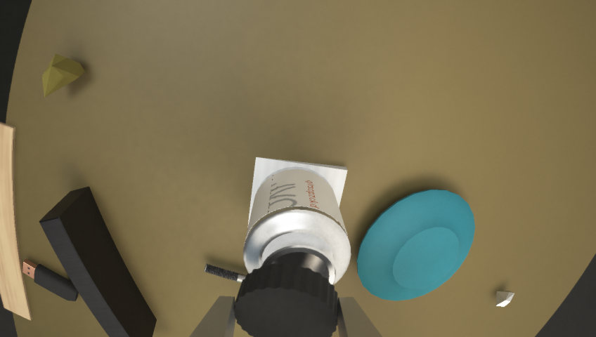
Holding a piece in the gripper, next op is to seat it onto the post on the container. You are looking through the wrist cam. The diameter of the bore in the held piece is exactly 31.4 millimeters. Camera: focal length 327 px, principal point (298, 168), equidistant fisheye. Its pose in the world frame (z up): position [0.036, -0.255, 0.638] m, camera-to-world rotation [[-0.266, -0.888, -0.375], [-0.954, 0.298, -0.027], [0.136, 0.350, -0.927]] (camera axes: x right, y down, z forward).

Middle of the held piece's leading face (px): (288, 297)
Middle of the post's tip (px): (298, 277)
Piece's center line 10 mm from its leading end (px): (284, 318)
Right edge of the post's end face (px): (334, 276)
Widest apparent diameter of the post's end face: 73 px
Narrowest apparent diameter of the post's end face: 56 px
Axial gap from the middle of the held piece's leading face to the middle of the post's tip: 1.01 cm
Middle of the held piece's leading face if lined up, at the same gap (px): (298, 294)
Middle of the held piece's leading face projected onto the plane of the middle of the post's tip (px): (288, 281)
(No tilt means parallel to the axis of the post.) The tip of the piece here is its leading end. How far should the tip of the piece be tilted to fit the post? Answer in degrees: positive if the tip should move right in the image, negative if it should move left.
-8°
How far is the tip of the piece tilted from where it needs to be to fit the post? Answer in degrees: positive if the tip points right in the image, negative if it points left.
+8°
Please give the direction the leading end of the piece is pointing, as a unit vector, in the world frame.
[0.05, -0.27, -0.96]
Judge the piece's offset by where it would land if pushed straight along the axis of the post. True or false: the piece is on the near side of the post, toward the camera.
False
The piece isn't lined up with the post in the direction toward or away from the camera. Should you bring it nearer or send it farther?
Nearer
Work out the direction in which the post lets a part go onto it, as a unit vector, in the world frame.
[-0.05, -0.10, -0.99]
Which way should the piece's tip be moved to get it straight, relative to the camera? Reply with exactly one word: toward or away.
away
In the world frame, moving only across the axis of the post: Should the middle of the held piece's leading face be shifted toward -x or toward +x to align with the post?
+x
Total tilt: 11°
